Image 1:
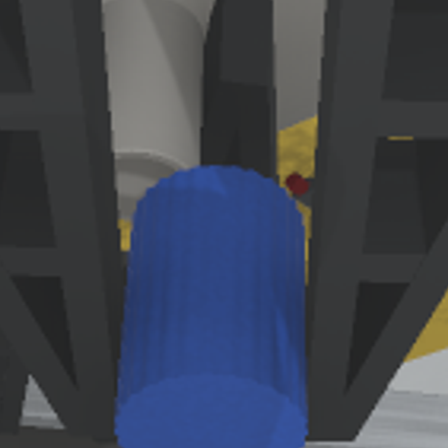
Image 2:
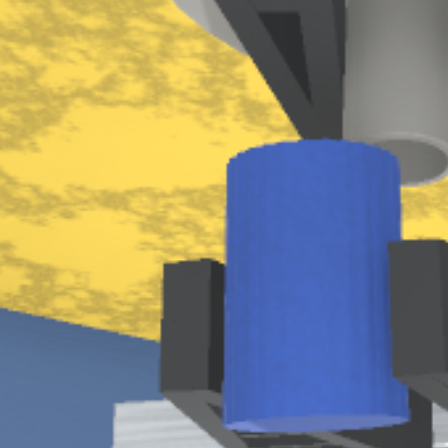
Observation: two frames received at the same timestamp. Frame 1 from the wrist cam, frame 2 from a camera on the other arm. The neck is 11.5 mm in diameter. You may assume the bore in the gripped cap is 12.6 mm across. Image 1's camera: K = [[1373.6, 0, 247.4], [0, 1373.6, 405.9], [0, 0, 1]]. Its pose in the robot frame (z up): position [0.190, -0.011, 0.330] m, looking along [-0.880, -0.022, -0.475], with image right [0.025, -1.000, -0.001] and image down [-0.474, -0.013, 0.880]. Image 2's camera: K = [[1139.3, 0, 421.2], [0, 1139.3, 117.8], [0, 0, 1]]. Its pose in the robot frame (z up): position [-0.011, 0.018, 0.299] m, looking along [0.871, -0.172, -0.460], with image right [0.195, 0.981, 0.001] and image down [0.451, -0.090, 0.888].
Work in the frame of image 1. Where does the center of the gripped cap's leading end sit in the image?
(218, 228)

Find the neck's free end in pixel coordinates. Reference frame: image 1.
(136, 188)

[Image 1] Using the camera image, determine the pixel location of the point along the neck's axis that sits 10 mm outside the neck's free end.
(131, 280)

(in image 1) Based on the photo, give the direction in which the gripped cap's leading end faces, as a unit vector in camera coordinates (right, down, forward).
[0.01, -0.80, 0.59]

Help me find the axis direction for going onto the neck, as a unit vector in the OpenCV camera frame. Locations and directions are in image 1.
[0.01, -0.90, 0.44]

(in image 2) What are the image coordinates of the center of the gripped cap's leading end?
(313, 166)

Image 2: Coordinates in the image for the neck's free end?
(400, 162)

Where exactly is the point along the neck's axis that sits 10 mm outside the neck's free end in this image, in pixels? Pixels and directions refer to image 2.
(399, 257)

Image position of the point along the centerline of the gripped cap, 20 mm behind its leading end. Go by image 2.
(316, 380)

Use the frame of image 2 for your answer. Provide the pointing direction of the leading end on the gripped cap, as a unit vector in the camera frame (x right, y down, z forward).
[-0.04, -0.94, 0.33]

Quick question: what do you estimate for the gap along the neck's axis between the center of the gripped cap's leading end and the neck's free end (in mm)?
1.6 mm

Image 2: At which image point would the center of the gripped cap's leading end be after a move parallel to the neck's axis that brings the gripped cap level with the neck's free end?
(314, 151)

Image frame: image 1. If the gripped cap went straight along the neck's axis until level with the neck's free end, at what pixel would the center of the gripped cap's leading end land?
(218, 213)

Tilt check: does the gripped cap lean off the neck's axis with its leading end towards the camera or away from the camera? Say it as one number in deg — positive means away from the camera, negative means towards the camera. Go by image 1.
10

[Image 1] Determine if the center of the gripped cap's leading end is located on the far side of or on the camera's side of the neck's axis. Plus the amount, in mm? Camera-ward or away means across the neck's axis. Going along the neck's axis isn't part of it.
Far side, 3.6 mm

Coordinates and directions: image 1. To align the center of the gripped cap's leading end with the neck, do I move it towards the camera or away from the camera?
Towards

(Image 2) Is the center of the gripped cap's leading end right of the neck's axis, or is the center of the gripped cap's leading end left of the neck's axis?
Left

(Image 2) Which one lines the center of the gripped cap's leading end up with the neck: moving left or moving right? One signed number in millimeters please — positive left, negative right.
-8.3
